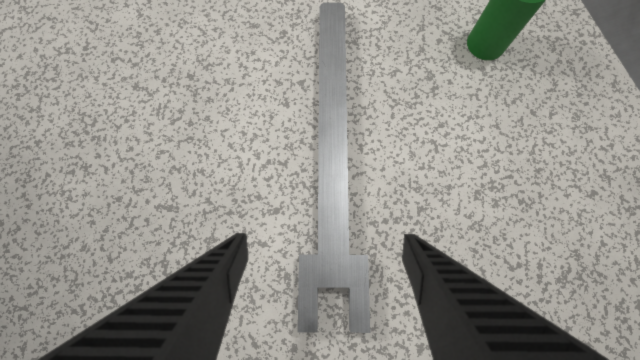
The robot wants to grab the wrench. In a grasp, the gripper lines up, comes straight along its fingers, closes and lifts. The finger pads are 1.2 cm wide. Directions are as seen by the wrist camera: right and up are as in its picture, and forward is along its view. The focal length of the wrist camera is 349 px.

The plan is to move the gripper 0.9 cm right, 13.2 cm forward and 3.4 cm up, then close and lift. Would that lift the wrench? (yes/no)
yes

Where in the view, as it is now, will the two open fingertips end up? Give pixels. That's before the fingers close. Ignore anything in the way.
(294, 171) and (374, 171)

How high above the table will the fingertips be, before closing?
0.9 cm
